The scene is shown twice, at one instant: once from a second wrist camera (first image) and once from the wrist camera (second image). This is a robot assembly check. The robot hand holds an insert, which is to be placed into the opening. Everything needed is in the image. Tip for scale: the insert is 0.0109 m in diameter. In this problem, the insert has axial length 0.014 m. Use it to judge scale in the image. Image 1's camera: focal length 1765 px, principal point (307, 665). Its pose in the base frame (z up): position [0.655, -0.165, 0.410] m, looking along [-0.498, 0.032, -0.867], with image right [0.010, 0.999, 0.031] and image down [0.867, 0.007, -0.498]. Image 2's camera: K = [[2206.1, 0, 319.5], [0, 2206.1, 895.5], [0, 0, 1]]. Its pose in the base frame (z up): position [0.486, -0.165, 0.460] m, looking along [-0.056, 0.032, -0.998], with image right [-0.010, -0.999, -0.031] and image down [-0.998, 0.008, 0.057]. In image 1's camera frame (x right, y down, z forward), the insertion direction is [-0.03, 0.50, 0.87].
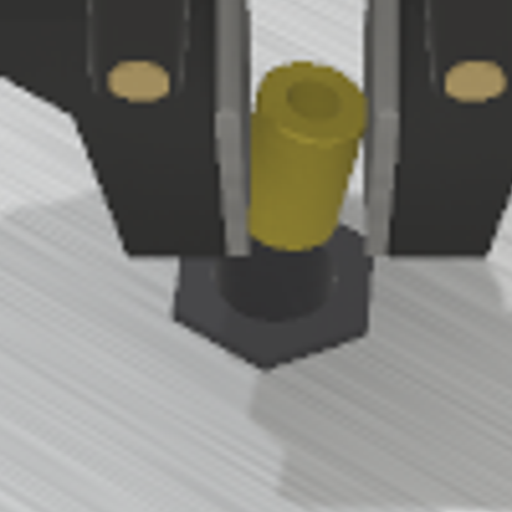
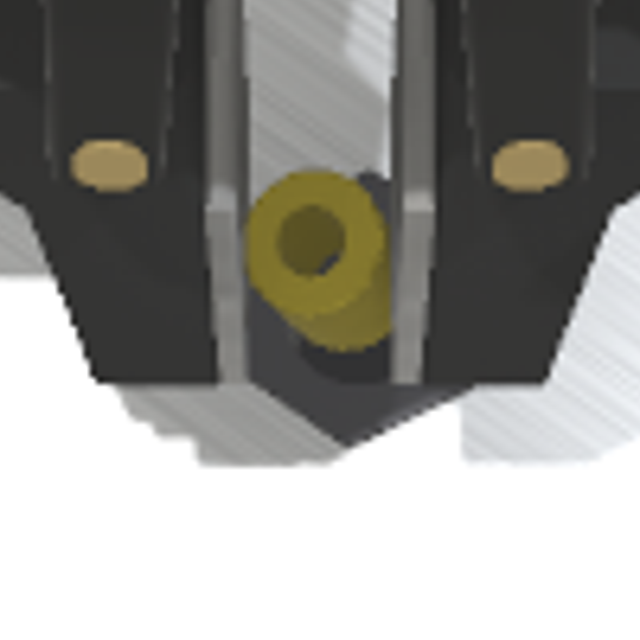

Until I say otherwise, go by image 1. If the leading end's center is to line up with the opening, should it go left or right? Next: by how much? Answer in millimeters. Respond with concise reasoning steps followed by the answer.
Leading end at (285, 209), opening at (275, 274)
Gap along the axis ≈ 9.6 mm
Pushed straight in, it lands at (283, 274)
Its miss has a component of 8.4 px right
Scale that way ≈ 9.44 px/mm
Offset = 8.4 / 9.44 = 0.9 mm
Answer: 0.9 mm left
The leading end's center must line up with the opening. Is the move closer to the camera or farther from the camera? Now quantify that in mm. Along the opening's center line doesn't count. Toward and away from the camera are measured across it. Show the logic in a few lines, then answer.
Leading end at (285, 209), opening at (275, 274)
Gap along the axis ≈ 9.6 mm
Pushed straight in, it lands at (283, 274)
Its miss has a component of 0.1 px closer to the camera
Scale that way ≈ 7.14 px/mm
Offset = 0.1 / 7.14 = 0.0 mm
Answer: 0.0 mm
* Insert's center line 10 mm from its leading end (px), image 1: (304, 135)
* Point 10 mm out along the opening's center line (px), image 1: (276, 206)
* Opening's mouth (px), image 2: (359, 308)
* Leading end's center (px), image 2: (347, 283)
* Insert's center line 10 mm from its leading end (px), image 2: (322, 255)
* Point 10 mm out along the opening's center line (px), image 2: (357, 282)
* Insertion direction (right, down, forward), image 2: [0.03, -0.06, 1.00]
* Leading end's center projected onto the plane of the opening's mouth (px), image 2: (349, 307)
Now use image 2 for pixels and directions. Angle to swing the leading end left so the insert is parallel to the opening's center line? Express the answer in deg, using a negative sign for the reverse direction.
10
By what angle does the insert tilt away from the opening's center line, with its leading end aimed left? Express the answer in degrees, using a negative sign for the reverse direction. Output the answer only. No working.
-10
